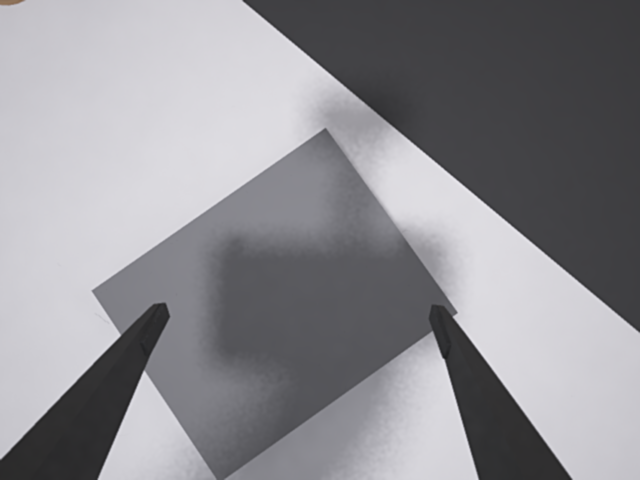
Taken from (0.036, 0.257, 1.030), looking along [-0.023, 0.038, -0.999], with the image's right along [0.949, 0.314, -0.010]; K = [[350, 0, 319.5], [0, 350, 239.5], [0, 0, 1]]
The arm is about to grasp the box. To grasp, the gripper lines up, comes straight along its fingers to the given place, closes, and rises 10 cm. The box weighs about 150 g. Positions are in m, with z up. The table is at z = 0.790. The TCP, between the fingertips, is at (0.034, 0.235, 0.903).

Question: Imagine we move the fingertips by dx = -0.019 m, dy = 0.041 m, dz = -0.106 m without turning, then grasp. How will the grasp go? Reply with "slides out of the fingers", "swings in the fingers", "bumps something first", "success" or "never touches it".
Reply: bumps something first

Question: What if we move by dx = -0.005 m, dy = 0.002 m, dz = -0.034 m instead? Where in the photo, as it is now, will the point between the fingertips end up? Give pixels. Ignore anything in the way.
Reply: (294, 290)

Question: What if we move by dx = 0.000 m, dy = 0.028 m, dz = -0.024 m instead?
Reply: (323, 238)
